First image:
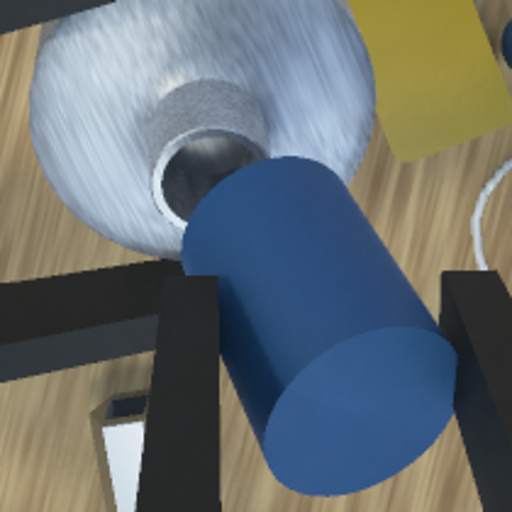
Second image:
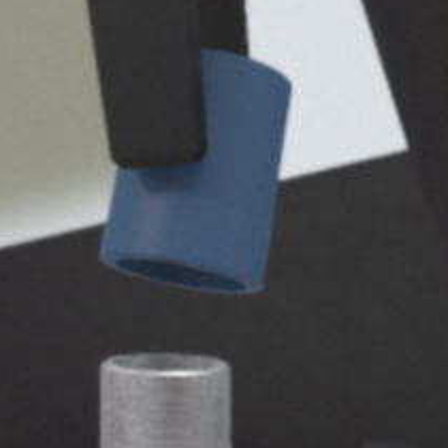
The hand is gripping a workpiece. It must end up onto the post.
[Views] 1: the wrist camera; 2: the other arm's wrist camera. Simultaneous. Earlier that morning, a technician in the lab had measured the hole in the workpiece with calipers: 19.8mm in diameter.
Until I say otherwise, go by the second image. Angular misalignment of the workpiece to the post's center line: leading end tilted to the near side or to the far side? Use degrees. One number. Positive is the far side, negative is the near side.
-12
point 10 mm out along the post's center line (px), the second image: [164, 291]
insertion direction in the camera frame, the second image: [0.00, 1.00, -0.09]
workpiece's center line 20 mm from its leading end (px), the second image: [201, 147]
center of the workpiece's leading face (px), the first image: [266, 231]
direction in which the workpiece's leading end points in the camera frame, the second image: [-0.20, 0.94, -0.28]
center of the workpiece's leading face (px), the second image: [179, 275]
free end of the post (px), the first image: [212, 182]
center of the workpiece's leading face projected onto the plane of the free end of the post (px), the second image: [180, 356]
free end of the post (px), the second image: [164, 362]
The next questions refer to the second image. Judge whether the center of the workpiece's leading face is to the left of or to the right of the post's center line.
right
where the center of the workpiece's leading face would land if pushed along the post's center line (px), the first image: [258, 182]
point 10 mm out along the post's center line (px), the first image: [217, 223]
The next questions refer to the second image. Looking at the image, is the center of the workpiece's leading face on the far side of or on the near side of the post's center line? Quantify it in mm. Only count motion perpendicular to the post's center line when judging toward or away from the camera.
6 mm to the far side
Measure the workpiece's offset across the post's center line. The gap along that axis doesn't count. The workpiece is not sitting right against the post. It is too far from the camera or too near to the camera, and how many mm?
Too far from the camera, by 6 mm.
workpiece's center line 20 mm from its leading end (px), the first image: [325, 338]
